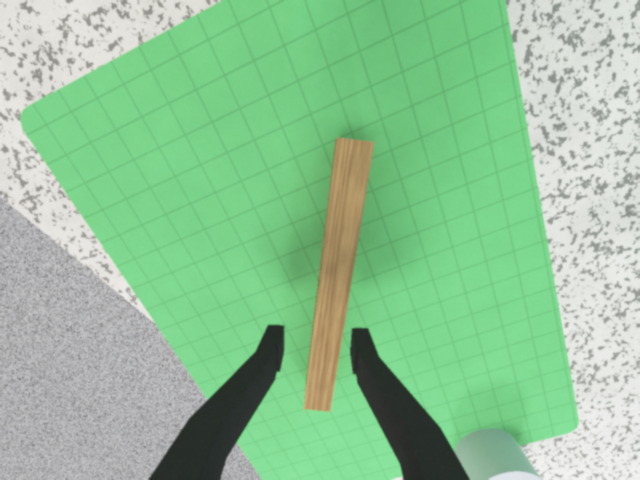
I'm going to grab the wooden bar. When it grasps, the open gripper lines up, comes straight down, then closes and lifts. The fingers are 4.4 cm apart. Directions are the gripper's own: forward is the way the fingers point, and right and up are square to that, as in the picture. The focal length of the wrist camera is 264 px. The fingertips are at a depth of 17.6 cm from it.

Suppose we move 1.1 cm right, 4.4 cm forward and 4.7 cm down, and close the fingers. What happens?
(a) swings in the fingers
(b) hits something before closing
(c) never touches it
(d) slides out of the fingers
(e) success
e

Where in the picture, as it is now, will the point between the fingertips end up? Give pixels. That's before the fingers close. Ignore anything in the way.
(329, 351)

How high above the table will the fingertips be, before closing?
2.1 cm

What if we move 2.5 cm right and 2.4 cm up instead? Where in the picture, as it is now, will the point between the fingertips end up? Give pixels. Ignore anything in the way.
(358, 308)

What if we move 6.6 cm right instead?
(417, 342)

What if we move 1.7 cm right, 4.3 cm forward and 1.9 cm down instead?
(338, 324)

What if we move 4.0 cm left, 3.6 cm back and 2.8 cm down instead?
(243, 419)

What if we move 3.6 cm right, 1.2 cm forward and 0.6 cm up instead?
(369, 322)

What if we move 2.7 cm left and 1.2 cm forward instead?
(280, 326)

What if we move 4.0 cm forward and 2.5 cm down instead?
(317, 333)
